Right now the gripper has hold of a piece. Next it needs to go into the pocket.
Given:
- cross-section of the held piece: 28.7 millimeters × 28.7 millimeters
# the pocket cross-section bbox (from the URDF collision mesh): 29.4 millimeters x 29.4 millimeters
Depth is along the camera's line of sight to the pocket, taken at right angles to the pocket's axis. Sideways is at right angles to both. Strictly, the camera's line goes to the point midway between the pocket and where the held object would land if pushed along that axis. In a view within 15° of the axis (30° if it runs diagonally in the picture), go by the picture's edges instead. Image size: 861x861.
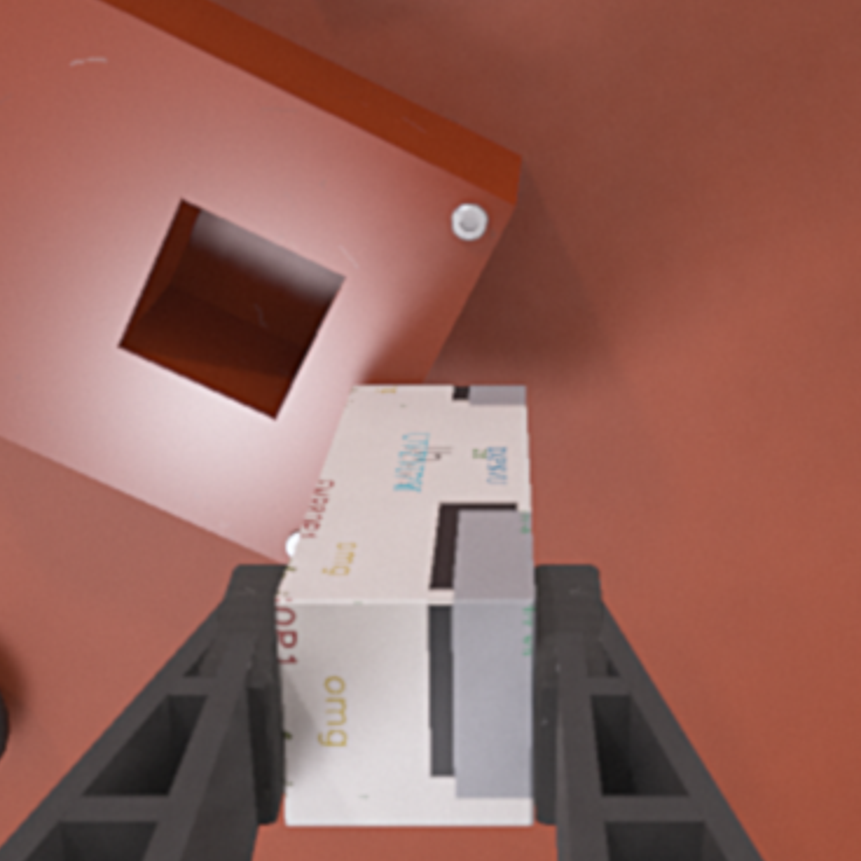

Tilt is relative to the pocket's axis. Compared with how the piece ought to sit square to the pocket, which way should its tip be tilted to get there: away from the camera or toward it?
Toward it
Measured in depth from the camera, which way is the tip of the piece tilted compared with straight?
Away from the camera
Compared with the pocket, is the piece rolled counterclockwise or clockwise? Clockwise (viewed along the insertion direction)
counterclockwise
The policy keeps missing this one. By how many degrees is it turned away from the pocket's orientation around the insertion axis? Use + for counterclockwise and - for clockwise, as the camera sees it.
27°
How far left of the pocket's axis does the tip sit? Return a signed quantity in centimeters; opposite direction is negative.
-4.20
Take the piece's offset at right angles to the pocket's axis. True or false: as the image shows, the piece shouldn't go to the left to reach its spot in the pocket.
False
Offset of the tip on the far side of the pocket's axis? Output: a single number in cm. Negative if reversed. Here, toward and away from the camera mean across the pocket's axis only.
1.15
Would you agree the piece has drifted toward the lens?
No
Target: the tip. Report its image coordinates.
(439, 466)
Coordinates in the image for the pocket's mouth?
(229, 312)
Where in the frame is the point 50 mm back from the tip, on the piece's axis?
(422, 603)
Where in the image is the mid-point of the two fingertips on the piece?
(417, 628)
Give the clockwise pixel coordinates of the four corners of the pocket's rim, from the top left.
(181, 197), (346, 276), (276, 421), (116, 347)
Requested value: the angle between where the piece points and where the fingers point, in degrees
7°
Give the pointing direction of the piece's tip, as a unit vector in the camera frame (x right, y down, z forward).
[0.00, -0.24, 0.97]
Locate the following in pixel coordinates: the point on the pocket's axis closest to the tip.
(226, 317)
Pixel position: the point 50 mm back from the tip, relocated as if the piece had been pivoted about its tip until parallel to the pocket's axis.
(406, 637)
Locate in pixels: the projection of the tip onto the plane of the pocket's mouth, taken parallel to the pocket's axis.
(440, 460)
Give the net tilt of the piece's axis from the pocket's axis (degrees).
6°
